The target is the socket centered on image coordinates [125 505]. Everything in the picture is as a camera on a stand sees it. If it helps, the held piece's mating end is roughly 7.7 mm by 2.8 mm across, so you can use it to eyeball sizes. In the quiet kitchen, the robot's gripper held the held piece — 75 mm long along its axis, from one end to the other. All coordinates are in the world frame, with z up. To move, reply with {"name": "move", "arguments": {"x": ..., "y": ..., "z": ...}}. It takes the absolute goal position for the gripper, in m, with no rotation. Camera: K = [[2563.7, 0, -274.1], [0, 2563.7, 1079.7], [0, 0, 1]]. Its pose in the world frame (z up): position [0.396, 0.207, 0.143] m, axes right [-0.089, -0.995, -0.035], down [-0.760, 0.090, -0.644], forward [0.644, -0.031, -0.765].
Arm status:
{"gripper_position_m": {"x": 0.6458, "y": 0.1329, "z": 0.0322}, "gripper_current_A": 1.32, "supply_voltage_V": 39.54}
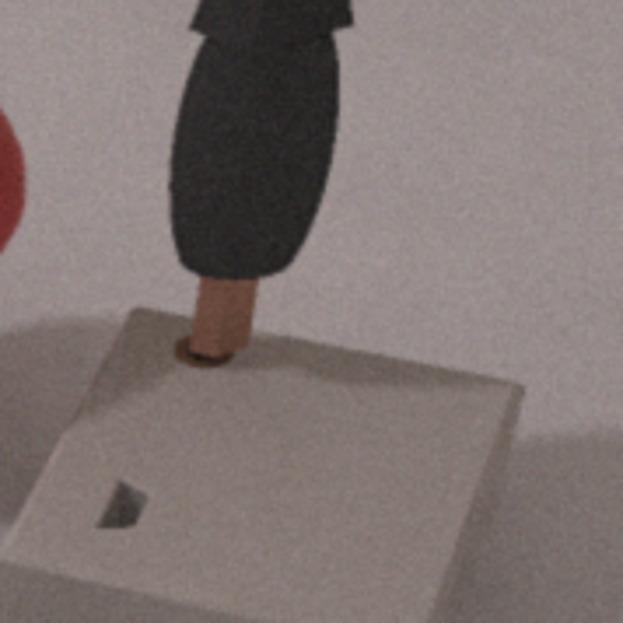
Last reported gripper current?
1.32 A
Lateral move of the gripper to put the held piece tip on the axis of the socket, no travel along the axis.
{"name": "move", "arguments": {"x": 0.6212, "y": 0.1483, "z": 0.0322}}
